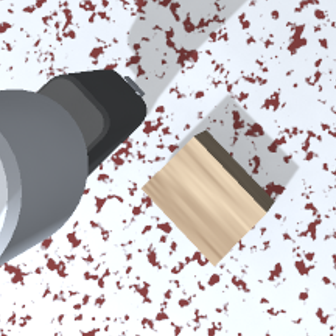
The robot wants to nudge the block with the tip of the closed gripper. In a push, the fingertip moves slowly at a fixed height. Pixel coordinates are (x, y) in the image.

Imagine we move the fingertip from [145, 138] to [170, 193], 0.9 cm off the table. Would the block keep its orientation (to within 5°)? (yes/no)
no
